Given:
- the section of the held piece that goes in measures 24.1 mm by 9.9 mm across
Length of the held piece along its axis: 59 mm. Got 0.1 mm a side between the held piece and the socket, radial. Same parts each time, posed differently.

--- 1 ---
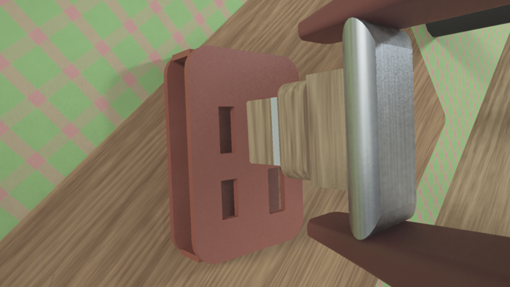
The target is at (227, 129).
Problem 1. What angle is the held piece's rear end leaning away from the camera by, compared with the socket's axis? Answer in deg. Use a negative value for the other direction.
0
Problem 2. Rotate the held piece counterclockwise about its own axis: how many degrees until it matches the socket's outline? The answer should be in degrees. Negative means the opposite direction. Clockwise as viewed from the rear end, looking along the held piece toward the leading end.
-1
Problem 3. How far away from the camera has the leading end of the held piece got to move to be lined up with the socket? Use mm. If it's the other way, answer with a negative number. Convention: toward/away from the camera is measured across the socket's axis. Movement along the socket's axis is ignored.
16.6
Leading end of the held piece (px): (257, 131)
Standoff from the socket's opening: 42.4 mm

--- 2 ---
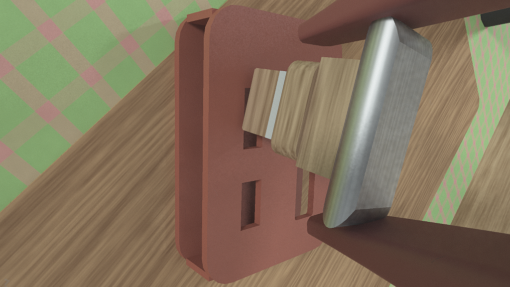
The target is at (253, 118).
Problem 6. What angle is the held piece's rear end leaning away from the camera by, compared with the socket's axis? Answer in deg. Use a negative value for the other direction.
0
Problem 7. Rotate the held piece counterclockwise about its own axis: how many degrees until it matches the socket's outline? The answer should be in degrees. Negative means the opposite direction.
9
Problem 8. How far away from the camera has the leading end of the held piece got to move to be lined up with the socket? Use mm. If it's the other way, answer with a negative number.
1.0
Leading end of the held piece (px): (257, 100)
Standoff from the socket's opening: 2.1 mm

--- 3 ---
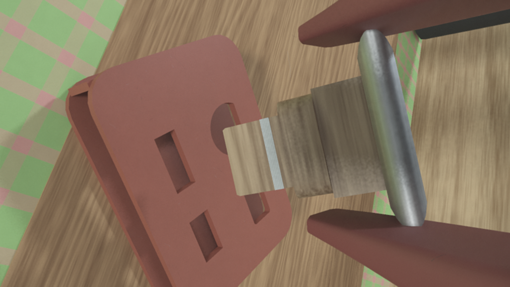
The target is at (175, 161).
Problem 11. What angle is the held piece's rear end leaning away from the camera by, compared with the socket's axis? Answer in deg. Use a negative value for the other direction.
24
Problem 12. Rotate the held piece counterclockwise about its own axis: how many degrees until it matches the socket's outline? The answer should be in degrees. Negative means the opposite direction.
18
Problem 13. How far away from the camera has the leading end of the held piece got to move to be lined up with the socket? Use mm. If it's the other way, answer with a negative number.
-5.4
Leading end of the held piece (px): (234, 161)
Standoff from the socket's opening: 29.0 mm

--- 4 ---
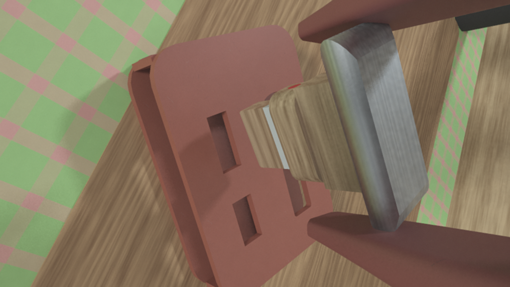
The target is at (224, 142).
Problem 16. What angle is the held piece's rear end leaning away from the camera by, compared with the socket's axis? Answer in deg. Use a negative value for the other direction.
0
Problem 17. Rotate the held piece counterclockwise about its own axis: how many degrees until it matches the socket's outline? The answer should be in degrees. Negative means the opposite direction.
-5
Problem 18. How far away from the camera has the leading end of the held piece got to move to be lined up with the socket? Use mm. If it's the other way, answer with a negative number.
-6.7
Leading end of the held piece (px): (257, 134)
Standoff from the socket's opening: 13.5 mm

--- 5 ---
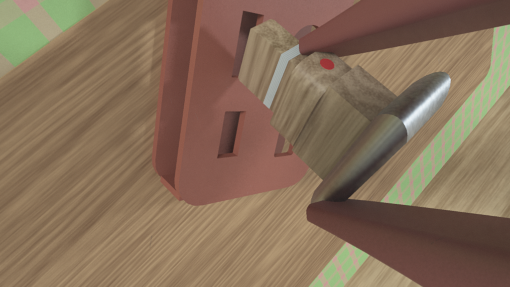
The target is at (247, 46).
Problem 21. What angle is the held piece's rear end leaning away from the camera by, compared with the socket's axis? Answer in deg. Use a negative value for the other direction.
23
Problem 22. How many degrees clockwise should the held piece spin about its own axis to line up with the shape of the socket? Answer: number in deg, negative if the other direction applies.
24
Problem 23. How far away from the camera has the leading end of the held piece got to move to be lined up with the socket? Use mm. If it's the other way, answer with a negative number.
4.3
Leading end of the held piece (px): (253, 49)
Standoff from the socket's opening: 8.9 mm

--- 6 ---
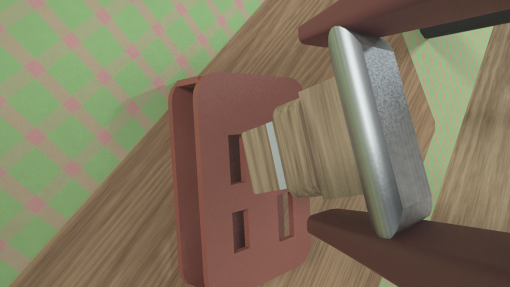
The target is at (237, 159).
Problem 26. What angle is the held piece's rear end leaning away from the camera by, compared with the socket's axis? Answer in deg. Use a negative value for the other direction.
-1
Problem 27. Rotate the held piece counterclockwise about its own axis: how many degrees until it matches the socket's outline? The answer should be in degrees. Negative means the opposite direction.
0
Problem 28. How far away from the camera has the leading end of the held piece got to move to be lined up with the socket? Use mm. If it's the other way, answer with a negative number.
18.2
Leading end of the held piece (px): (256, 162)
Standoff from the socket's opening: 32.1 mm

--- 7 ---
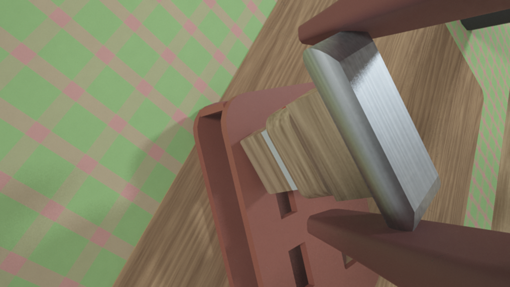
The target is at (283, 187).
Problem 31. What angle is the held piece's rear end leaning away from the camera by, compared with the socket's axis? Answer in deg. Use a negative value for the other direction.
-2
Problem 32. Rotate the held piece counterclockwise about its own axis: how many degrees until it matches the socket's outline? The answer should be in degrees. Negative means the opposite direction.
-15
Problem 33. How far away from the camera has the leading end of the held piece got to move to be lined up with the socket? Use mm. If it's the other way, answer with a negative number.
13.0
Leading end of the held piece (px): (261, 162)
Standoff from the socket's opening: 1.9 mm

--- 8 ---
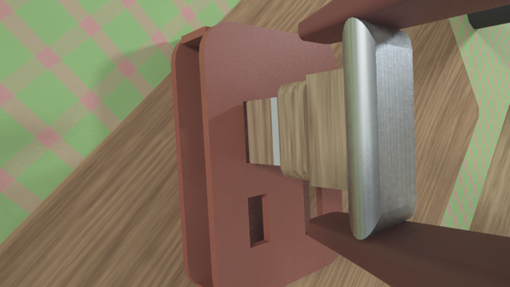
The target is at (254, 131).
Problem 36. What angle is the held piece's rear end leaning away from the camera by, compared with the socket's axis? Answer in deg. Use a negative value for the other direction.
0
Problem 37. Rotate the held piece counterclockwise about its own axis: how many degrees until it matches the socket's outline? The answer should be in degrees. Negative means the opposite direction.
0
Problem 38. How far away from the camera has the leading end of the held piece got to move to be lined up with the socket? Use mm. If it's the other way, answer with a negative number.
0.0
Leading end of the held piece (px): (257, 131)
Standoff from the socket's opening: 1.6 mm
